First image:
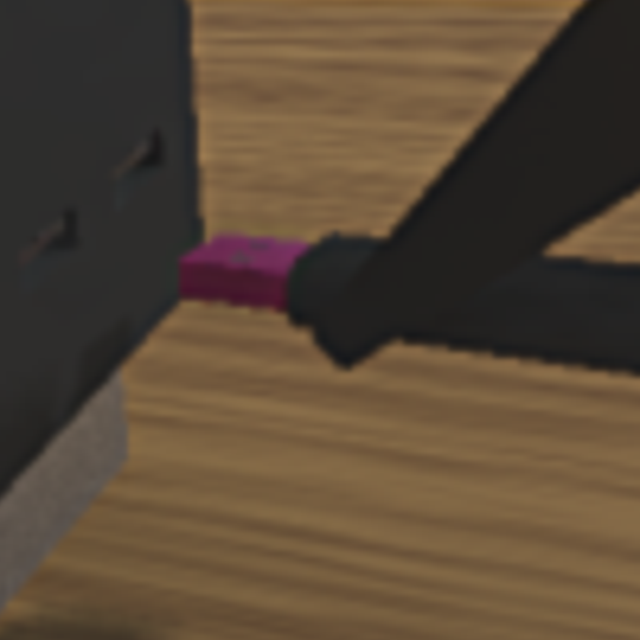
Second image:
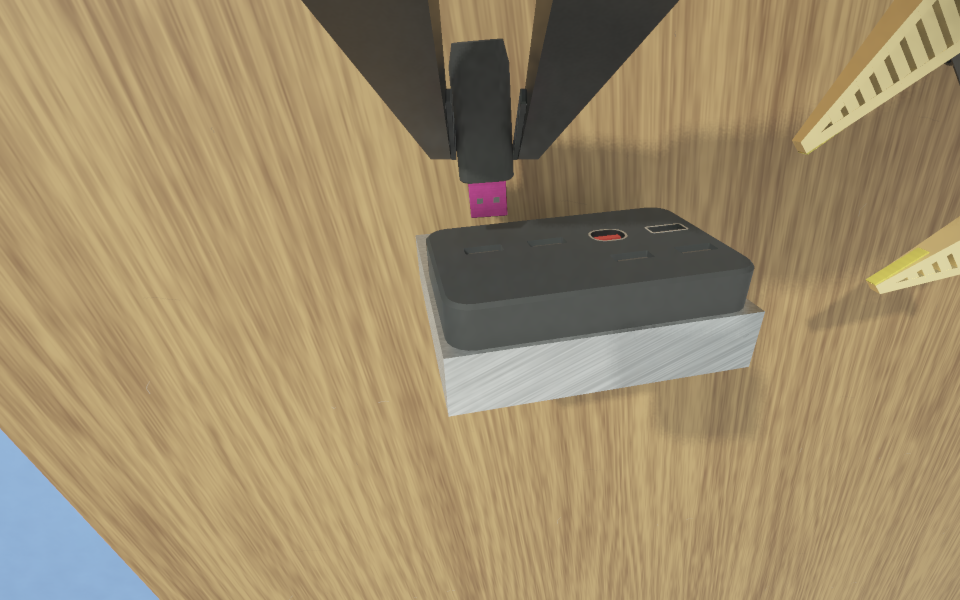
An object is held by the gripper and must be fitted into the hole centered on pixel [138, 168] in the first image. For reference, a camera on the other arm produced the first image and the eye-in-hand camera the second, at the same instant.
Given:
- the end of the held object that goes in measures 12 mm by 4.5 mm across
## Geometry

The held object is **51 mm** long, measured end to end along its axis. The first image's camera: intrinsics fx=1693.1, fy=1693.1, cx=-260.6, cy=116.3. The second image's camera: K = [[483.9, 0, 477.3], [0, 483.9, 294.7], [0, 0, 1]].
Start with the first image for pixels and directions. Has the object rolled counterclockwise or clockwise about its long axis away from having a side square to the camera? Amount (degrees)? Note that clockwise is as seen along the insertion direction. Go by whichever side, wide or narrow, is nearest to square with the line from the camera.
counterclockwise, 17.6 degrees

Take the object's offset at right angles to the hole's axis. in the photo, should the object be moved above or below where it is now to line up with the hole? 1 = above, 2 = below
1

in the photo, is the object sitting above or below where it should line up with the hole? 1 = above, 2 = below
2

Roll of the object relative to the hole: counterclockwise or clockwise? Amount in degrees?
clockwise, 11.1 degrees

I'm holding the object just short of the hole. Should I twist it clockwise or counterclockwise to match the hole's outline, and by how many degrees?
Counterclockwise, 11.1 degrees.

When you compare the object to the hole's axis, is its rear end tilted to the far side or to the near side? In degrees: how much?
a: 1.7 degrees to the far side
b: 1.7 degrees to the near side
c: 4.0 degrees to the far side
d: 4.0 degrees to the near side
a
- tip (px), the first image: (198, 264)
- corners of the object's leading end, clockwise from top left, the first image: (177, 259), (218, 231), (218, 270), (178, 300)
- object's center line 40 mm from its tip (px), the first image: (606, 314)
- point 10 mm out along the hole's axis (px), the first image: (224, 180)
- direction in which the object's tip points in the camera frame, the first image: [-0.81, -0.07, 0.58]
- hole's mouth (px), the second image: (483, 249)
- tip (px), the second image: (489, 214)
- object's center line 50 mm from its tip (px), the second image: (477, 45)
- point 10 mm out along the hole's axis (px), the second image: (482, 219)
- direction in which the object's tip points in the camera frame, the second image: [0.08, 0.85, 0.51]
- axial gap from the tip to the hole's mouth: 8.3 mm
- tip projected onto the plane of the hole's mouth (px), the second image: (489, 237)
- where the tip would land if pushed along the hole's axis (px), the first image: (128, 253)

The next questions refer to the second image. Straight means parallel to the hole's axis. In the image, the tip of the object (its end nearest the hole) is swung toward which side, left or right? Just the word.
right

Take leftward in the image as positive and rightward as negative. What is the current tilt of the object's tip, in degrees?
-2.3°

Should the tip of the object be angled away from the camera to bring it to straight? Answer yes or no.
no

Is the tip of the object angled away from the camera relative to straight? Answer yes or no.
yes
